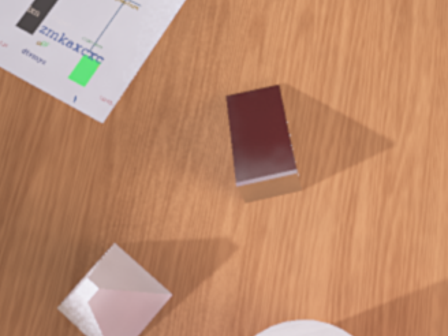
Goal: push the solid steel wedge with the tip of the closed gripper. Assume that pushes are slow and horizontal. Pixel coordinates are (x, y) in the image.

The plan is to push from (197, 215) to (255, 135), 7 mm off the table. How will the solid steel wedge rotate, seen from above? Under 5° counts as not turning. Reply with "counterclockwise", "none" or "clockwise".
clockwise
